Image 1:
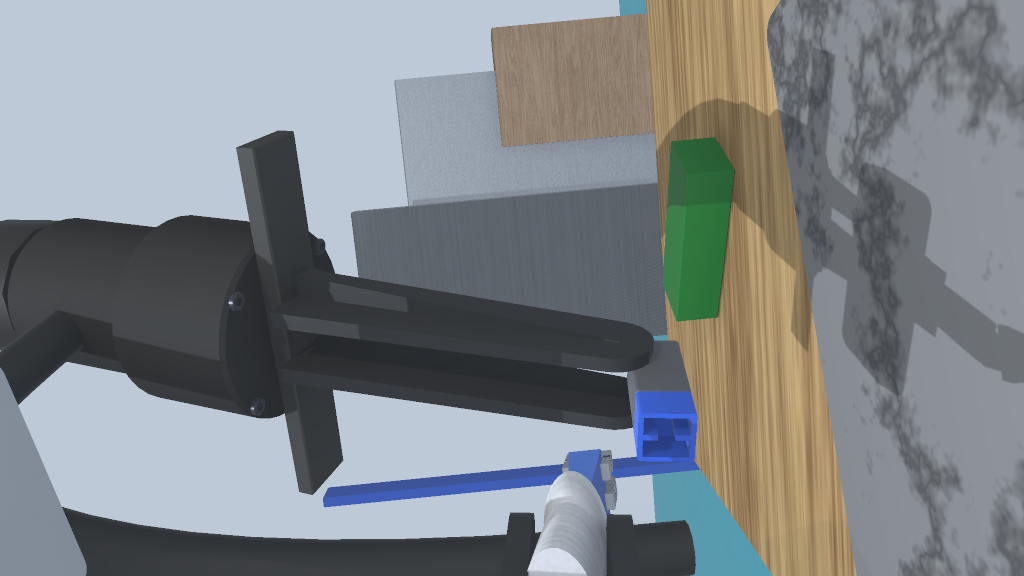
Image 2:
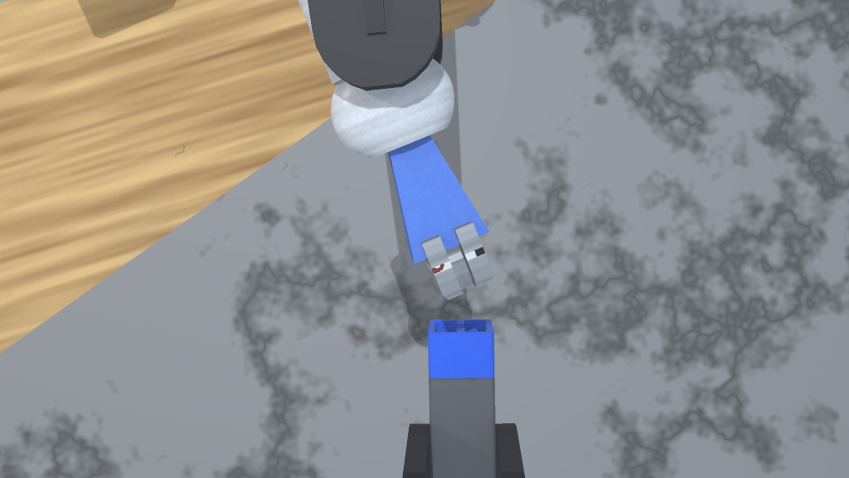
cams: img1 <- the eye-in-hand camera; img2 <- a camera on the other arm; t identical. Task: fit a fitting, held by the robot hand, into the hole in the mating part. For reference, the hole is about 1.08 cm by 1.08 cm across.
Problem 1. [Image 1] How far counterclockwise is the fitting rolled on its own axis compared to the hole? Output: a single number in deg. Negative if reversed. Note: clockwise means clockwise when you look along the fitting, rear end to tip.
9.6
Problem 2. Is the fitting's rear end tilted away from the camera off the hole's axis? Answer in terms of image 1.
no
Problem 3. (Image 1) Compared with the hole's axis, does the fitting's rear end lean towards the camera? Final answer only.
yes
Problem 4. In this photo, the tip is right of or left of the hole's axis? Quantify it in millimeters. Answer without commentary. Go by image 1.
17.2 mm left
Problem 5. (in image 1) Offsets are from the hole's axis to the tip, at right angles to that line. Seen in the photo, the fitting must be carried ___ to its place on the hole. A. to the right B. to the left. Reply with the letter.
A
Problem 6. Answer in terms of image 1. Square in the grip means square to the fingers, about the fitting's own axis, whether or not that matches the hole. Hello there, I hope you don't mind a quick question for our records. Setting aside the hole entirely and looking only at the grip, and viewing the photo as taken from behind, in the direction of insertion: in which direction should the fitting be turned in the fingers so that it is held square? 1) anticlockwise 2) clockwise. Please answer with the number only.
2
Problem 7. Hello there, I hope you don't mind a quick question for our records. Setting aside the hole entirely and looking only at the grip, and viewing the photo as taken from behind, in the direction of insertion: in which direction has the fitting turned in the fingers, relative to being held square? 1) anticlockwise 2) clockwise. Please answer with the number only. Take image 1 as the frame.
1
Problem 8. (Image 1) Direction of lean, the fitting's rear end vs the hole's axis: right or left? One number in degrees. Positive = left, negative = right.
3.7
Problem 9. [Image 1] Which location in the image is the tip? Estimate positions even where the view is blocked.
(592, 471)
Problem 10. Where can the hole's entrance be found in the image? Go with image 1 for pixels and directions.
(666, 437)
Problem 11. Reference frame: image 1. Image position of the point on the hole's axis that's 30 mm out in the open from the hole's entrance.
(684, 531)
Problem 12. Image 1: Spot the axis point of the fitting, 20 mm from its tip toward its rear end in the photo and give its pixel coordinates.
(584, 504)
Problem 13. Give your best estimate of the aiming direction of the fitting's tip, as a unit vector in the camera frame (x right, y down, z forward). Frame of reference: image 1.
[0.18, -0.07, 0.98]
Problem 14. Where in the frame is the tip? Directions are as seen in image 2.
(465, 286)
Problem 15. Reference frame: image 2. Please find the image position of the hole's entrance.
(460, 325)
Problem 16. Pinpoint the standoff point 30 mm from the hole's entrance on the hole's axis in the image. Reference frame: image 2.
(457, 181)
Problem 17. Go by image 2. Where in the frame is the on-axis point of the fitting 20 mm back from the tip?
(424, 183)
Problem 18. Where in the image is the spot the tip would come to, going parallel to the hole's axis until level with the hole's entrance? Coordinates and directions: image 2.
(466, 346)
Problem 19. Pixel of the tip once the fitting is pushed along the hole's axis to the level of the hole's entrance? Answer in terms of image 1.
(591, 440)
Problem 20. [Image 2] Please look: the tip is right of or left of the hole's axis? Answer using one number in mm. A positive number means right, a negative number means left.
1.1
